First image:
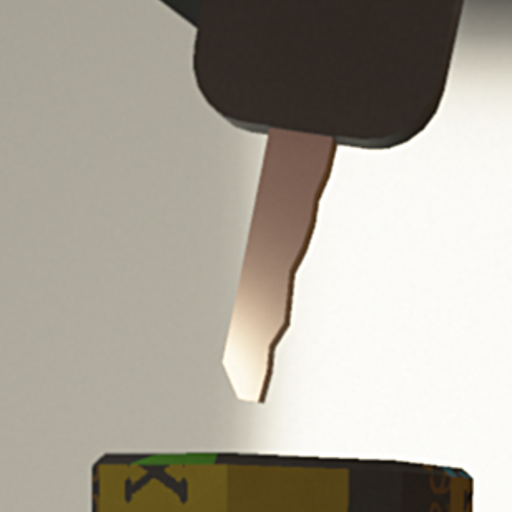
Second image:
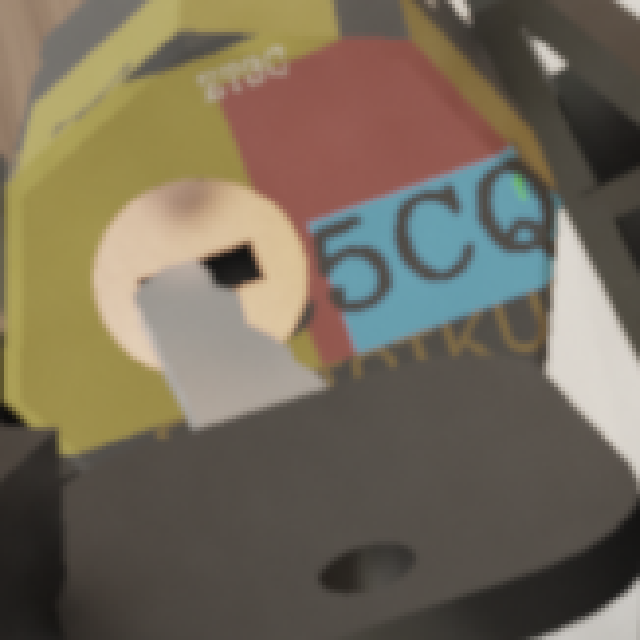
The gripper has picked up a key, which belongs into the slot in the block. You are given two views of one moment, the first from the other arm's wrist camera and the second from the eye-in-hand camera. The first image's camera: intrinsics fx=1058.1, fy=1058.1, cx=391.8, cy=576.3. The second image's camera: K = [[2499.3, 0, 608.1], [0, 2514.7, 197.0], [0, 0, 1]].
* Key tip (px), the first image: (251,401)
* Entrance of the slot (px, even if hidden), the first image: (245,464)
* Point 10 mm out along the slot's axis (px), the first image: (247,356)
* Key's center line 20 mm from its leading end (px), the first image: (293,190)
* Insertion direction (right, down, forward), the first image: [-0.03, 1.00, 0.06]
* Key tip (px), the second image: (182,278)
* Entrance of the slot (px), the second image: (201,279)
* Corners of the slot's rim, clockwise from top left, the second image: (135,279), (251,238), (267,278), (152,319)
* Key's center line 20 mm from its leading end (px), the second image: (254,397)
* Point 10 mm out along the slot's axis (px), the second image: (200,341)
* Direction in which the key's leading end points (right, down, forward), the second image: [-0.33, -0.26, 0.91]
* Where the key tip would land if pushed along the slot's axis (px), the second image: (184,242)
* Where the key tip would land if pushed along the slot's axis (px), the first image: (250,465)

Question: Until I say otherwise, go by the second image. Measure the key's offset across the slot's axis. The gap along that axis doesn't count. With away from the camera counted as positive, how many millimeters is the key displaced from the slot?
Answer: -2.3 mm

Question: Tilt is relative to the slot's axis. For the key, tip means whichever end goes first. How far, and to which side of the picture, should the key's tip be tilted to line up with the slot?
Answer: 10.6° to the right

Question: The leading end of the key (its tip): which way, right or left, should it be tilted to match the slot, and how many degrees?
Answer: Right, 10.6°

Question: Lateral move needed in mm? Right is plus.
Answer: 1.1 mm

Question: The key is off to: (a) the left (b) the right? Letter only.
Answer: a

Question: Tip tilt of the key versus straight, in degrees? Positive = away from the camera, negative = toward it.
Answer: +2.8°

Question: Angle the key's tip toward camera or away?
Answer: toward

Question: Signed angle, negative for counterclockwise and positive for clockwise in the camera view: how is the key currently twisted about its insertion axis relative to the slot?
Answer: 7.0°

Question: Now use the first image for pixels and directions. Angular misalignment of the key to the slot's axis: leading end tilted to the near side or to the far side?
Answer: Far side

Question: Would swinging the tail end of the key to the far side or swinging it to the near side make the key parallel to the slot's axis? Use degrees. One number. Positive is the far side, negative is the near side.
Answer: 4.1
